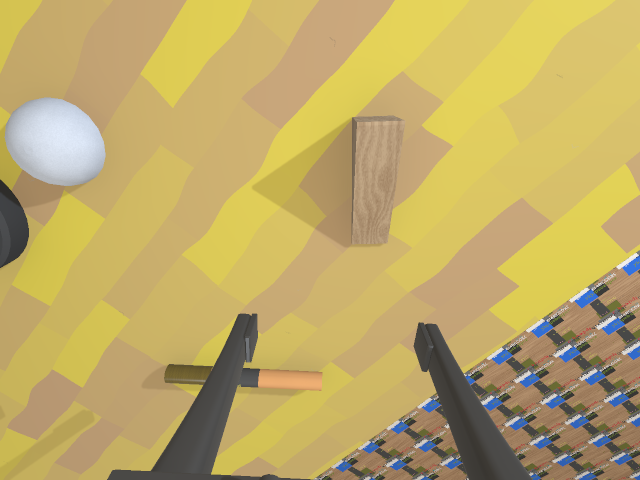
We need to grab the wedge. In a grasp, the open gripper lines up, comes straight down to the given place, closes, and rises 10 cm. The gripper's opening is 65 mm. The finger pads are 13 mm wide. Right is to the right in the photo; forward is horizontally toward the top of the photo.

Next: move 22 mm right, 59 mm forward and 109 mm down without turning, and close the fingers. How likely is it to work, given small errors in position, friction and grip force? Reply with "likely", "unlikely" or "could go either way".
likely

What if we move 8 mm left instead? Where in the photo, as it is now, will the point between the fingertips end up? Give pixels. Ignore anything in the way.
(317, 329)

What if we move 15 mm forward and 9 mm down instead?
(336, 288)
